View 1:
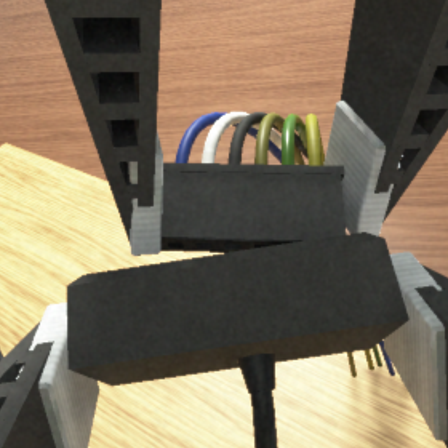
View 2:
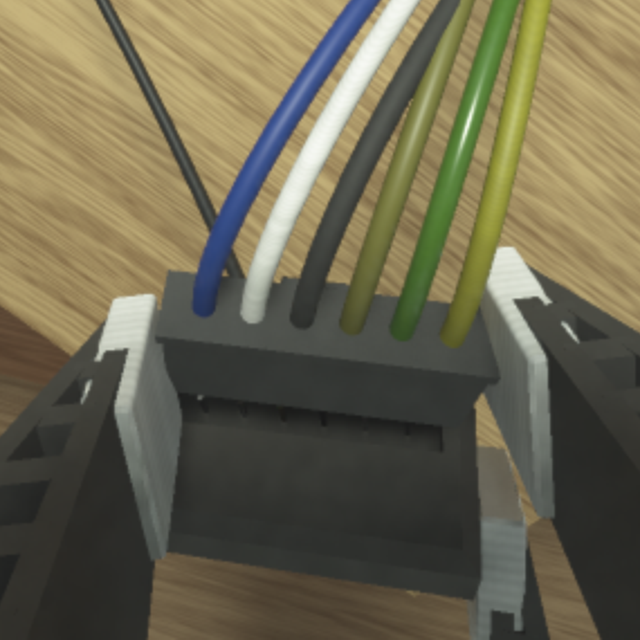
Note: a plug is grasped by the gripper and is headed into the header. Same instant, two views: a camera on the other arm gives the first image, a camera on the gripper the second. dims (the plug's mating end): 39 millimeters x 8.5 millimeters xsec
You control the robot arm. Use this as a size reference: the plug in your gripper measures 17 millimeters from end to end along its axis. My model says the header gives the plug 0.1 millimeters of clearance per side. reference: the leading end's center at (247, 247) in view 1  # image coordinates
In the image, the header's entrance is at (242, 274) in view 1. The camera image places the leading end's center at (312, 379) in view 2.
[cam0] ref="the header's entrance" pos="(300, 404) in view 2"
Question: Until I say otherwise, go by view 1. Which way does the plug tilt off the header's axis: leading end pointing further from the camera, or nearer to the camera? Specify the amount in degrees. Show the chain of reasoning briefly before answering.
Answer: Leading end at (247, 247)
10 mm back along its center line: (247, 203)
If it were straight, that would be at (239, 203)
The difference has a component of 0.6 px further from the camera
At about 1.74 px/mm, that's 0.6 / 1.74 = 0.3 mm
Its back end leans asin(0.3 / 10) = 2° that way, so its leading end points nearer to the camera
Answer: Nearer, 2°
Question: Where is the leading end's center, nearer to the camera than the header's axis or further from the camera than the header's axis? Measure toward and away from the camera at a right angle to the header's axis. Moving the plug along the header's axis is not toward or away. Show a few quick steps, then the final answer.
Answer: View 1: leading end at (247, 247), header at (242, 274)
View 2: leading end at (312, 379), header at (300, 404)
Let g be the gap along the axis, d the offset away from view 1's camera, and s the offset to the right in view 1
s ≈ 2.1 mm
In view 1 it looks 5.3 mm out along the axis: 0.97 g - 0.26 d = 5.3
In view 2 it looks 2.7 mm out along the axis: 0.36 g + 0.87 d - 0.34 s = 2.7
Solving: g = 5.9 mm, d = 1.5 mm
Answer: Further
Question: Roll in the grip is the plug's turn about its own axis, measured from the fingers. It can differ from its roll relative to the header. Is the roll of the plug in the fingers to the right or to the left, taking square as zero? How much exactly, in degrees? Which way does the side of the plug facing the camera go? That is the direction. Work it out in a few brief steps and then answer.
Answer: Across its leading end, its midline runs from (154, 244) to (342, 250)
Square in the fingers, that would run from (154, 238) to (338, 255)
So it's rolled about 11° to the left
Answer: Left, 11°
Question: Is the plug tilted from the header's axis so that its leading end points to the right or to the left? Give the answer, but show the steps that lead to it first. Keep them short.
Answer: Leading end at (247, 247)
10 mm back along its center line: (247, 203)
If it were straight, that would be at (239, 203)
The difference has a component of 7.9 px to the right
At about 4.64 px/mm, that's 7.9 / 4.64 = 1.7 mm
Its back end leans asin(1.7 / 10) = 10° that way, so its leading end points to the left
Answer: Left
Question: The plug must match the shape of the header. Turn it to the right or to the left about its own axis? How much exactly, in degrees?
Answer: Left, 3°
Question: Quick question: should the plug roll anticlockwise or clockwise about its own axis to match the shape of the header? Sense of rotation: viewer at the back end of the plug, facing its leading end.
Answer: Clockwise
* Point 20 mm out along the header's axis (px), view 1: (226, 184)
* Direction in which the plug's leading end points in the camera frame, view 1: [-0.05, 0.88, -0.46]
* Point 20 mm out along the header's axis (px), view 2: (285, 342)
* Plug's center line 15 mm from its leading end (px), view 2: (324, 329)
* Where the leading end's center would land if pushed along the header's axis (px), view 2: (315, 395)
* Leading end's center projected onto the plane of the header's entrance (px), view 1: (252, 274)
